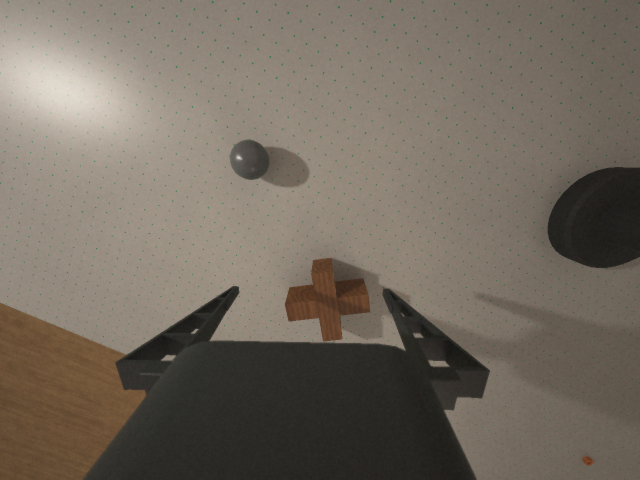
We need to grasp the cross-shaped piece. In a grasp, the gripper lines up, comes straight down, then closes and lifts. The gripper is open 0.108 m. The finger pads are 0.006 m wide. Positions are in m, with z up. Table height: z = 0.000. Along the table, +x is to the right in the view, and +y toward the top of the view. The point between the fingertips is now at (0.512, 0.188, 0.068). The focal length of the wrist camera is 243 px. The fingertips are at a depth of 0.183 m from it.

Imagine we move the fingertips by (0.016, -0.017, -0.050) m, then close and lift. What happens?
It's held firmly, and lifts cleanly.
